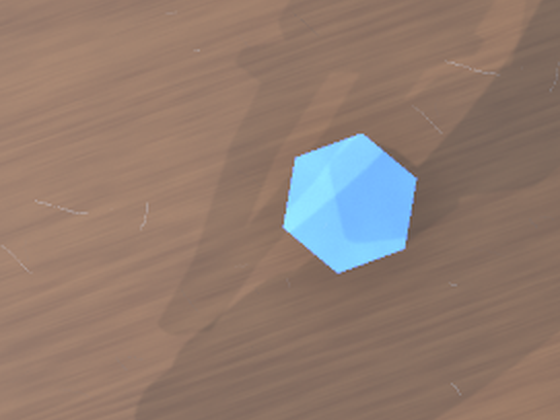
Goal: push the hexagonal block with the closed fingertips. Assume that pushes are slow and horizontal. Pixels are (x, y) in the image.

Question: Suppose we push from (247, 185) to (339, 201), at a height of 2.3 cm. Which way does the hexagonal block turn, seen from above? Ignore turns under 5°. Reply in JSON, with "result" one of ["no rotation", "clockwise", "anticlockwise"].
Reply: {"result": "no rotation"}

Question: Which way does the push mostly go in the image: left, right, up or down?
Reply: right
